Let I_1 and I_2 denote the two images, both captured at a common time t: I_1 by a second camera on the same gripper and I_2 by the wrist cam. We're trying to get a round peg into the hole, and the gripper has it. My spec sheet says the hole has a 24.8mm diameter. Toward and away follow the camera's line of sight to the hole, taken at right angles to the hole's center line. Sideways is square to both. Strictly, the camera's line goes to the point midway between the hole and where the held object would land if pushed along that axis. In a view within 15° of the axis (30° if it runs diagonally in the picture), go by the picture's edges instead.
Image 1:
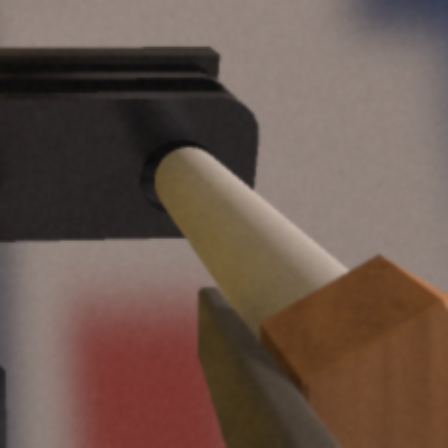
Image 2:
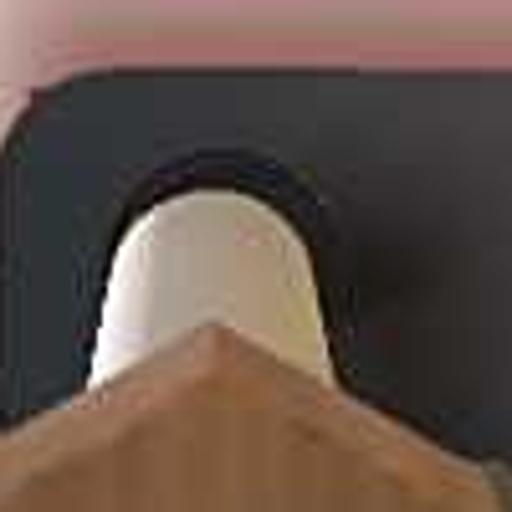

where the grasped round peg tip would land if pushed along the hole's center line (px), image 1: [182, 172]
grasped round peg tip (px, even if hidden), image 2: [211, 286]
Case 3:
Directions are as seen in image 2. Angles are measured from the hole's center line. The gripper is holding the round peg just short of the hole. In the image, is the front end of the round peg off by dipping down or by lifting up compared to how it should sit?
up
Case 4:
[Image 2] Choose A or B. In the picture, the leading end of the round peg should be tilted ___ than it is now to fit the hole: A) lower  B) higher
A
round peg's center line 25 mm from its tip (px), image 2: [211, 345]
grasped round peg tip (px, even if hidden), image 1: [187, 179]
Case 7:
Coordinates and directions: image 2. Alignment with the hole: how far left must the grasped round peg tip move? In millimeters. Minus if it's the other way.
-0.7
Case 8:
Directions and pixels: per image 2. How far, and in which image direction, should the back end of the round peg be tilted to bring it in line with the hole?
3° to the left
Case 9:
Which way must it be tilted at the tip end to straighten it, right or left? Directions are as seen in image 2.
right
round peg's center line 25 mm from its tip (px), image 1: [214, 209]
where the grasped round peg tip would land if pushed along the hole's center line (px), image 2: [214, 286]
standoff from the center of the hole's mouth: 4.6 mm
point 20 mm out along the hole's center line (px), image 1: [202, 215]
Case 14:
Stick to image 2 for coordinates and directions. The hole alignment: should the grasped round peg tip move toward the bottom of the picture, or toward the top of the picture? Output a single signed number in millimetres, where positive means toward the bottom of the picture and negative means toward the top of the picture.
-1.9
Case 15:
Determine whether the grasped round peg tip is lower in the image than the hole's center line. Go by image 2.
yes
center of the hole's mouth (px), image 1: [179, 177]
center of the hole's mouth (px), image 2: [221, 268]
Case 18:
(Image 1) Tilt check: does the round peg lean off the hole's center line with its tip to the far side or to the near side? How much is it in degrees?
far side, 12°
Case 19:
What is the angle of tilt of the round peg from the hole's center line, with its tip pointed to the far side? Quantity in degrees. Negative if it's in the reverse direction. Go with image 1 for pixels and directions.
12
